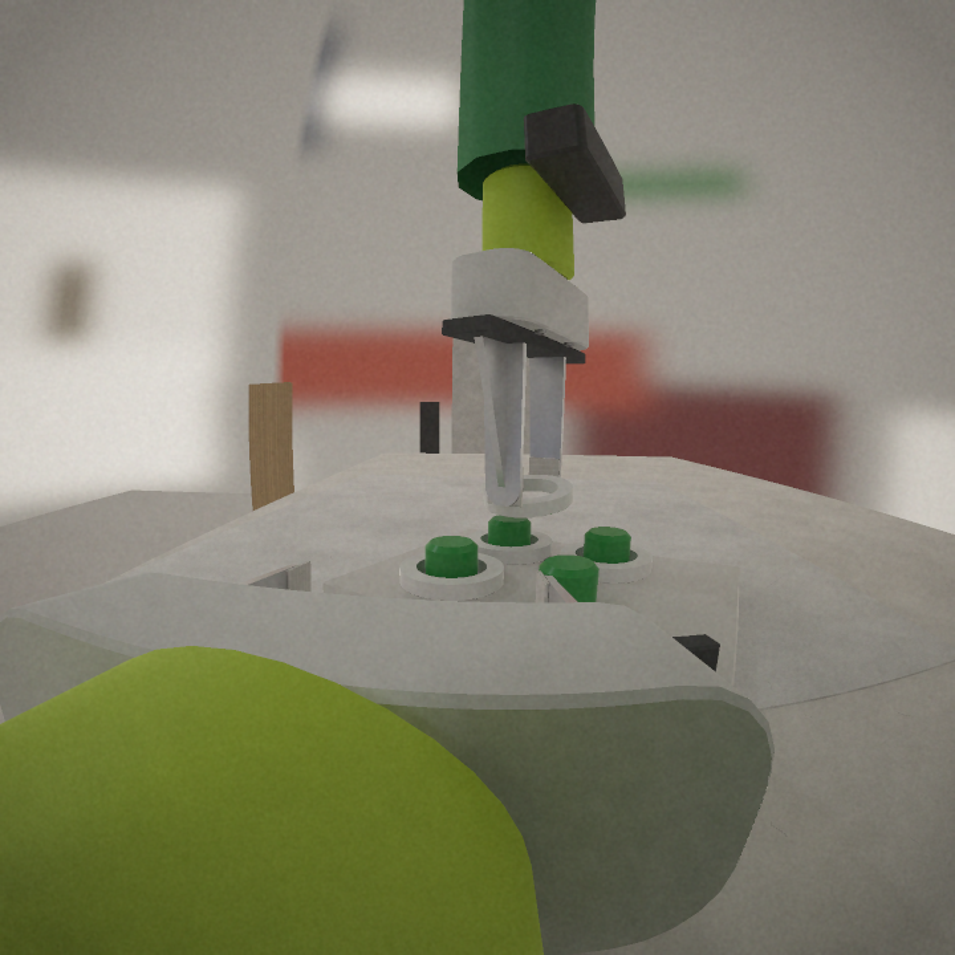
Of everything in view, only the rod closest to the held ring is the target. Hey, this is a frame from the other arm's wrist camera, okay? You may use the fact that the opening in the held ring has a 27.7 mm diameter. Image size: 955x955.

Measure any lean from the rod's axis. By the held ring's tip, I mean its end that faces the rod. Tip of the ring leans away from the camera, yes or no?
Yes
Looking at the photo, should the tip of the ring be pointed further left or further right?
It should be pointed further left.
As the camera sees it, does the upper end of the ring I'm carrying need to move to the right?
Yes
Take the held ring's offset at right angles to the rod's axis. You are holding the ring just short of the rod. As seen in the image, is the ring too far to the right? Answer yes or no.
Yes
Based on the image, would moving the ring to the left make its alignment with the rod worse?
No
